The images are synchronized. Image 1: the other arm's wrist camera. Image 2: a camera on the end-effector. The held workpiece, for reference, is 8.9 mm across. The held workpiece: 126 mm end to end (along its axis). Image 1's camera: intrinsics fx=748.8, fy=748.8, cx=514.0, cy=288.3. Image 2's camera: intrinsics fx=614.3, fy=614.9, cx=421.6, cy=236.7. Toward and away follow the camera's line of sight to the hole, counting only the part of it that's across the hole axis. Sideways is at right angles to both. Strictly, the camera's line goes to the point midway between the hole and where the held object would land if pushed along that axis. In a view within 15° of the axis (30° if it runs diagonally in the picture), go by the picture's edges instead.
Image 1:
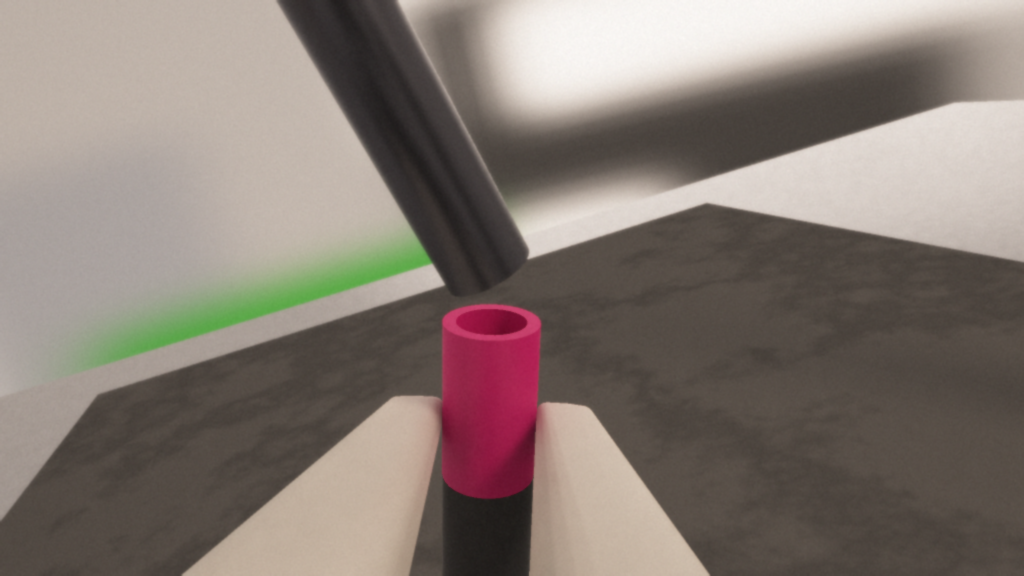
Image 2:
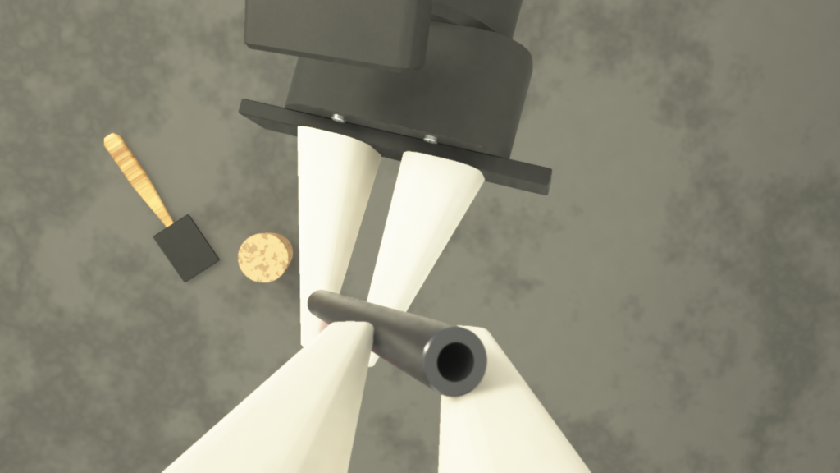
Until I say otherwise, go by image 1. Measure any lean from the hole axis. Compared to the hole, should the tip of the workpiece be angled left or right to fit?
Left.
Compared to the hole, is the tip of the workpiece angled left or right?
Right.
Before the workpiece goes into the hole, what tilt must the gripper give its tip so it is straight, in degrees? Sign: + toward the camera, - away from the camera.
+7°
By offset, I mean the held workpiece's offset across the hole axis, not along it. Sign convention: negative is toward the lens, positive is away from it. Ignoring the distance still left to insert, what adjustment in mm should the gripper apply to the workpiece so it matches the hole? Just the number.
22
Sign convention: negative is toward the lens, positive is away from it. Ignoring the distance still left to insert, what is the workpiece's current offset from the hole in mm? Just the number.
-22
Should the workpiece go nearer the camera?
No
